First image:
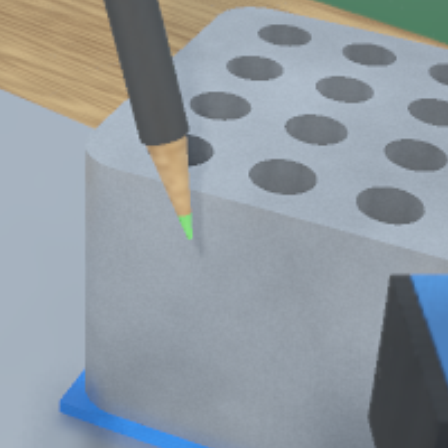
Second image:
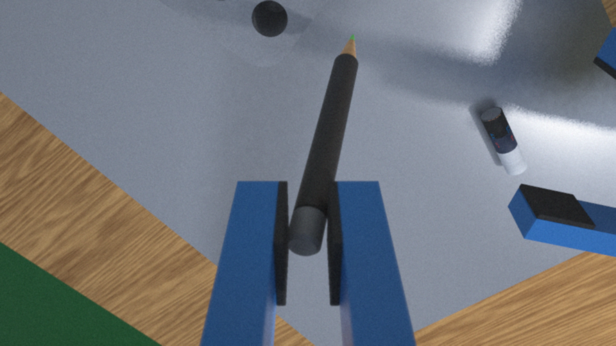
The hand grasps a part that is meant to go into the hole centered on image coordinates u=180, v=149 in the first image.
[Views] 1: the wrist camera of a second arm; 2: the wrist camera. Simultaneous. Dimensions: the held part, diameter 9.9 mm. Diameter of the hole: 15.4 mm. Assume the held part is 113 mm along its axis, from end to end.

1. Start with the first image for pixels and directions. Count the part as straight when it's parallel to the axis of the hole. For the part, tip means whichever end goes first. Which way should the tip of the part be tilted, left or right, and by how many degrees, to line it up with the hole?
Left, 16 degrees

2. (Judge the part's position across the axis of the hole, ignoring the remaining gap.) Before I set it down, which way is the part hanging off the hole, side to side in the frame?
Right

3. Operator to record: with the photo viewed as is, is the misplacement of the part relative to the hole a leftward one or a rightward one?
Rightward

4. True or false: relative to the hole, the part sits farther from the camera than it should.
False

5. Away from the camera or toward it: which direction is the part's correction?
Away from the camera.

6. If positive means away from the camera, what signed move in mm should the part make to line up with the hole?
+36.4 mm

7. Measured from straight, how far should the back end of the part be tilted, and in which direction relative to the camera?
7°, toward the camera

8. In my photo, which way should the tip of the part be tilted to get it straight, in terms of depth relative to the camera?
Away from the camera

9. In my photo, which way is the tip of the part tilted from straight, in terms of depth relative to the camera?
Toward the camera
